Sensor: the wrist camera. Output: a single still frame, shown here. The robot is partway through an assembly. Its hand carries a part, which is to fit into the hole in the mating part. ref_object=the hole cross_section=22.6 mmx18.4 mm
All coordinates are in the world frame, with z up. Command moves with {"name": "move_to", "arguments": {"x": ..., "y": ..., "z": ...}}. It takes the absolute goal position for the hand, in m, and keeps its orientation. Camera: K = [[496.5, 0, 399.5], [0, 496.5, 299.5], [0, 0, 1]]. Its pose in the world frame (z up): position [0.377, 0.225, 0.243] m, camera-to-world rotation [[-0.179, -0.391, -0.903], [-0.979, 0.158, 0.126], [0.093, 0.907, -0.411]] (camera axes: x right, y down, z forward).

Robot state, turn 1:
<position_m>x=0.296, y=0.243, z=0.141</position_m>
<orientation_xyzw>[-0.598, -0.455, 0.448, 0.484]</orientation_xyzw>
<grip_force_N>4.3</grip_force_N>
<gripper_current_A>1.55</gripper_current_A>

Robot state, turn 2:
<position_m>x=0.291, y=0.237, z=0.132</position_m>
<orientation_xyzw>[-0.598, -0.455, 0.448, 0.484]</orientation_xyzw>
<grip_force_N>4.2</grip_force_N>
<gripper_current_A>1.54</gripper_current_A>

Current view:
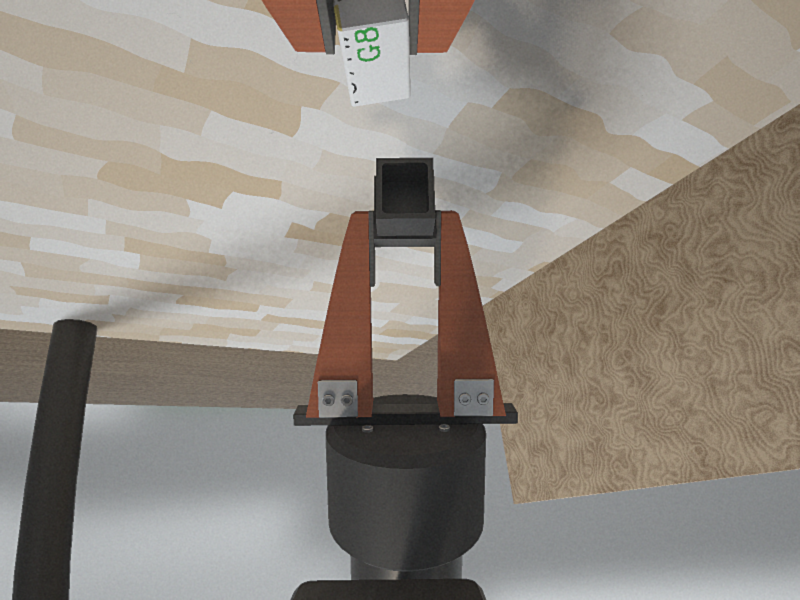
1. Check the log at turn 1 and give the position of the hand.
x=0.296, y=0.243, z=0.141

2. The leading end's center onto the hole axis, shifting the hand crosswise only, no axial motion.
{"name": "move_to", "arguments": {"x": 0.289, "y": 0.228, "z": 0.132}}

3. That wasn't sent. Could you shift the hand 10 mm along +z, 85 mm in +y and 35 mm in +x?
{"name": "move_to", "arguments": {"x": 0.326, "y": 0.322, "z": 0.142}}

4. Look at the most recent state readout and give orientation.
[-0.598, -0.455, 0.448, 0.484]
